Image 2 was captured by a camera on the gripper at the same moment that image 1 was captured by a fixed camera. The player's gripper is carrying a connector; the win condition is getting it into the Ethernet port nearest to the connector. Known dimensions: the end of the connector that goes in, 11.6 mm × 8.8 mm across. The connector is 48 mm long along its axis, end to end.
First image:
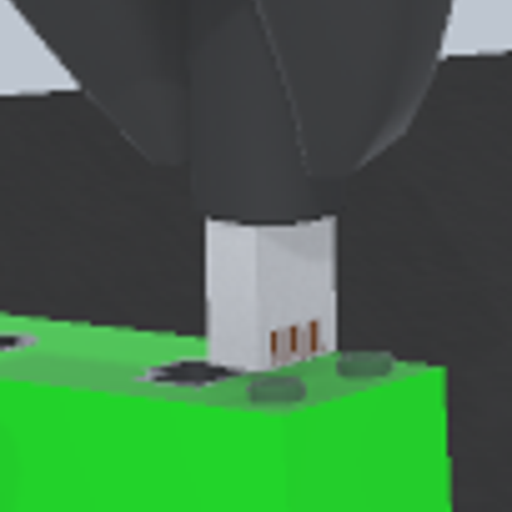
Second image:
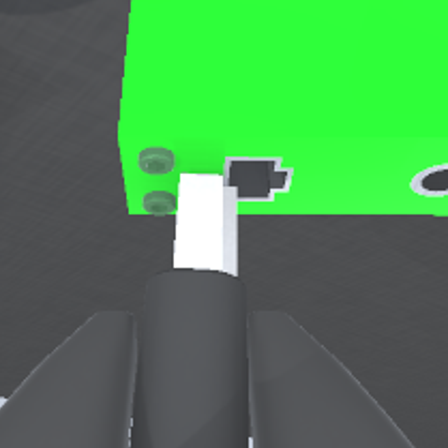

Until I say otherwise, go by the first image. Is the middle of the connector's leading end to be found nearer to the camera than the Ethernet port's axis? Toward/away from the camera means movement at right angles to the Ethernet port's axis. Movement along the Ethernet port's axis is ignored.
yes
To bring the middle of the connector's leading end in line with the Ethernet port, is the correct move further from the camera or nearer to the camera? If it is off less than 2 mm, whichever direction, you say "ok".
further
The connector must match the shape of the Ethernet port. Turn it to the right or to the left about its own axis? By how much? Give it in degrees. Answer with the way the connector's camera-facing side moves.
0 degrees
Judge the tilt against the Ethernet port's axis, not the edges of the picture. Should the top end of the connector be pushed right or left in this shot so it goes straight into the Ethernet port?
Left.
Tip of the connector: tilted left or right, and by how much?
Left by 2°
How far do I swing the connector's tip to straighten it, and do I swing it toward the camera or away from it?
2°, toward the camera
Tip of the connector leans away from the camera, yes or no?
Yes
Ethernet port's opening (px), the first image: (211, 370)
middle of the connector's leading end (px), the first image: (272, 358)
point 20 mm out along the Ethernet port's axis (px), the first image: (199, 174)
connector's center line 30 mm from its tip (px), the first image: (267, 61)
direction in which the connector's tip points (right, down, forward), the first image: [0.00, 0.97, 0.23]
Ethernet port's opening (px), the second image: (250, 180)
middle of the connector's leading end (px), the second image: (201, 191)
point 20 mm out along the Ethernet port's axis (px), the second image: (260, 309)
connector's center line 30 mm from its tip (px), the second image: (191, 409)
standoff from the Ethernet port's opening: 2 mm
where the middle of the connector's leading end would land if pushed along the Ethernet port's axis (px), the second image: (201, 181)
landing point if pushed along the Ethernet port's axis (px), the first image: (273, 377)
